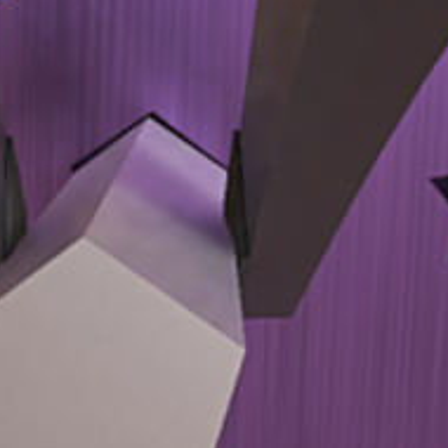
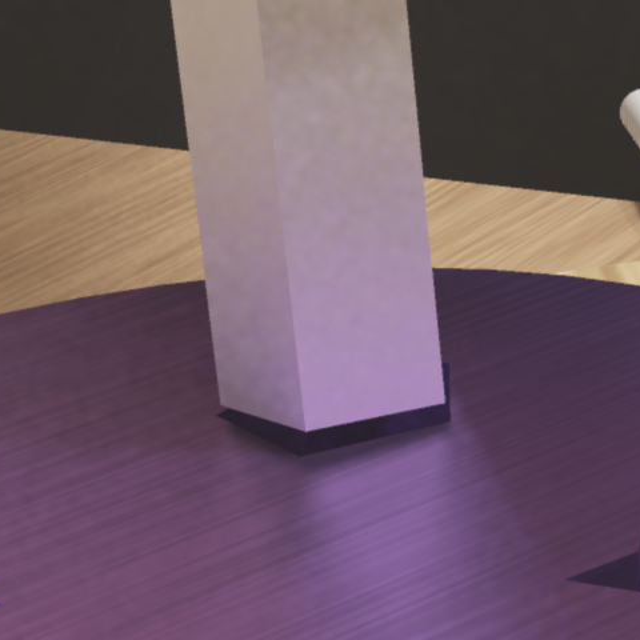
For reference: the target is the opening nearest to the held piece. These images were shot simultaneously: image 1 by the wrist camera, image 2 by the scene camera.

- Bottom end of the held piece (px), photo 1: [150, 196]
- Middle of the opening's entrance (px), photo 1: [149, 194]
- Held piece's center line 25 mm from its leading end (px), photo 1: [142, 222]
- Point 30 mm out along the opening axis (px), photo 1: [154, 240]
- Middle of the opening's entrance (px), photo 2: [345, 402]
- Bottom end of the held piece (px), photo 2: [342, 392]
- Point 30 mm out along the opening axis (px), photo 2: [308, 123]
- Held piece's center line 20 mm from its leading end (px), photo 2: [322, 202]
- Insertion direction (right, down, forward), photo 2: [0.09, 0.92, 0.38]
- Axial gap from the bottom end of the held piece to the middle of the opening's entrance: 1 mm
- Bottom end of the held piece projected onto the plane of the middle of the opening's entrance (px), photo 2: [344, 403]
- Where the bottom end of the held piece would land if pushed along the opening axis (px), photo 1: [150, 195]

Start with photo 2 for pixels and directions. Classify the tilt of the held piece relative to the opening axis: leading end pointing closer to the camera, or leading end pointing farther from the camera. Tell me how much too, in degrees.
6° closer

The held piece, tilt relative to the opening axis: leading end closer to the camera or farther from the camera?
Closer

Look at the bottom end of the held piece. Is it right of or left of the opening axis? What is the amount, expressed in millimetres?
0 mm

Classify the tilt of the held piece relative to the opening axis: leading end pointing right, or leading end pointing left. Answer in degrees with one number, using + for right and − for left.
-1

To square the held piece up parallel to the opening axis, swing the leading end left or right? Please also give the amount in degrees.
1° right
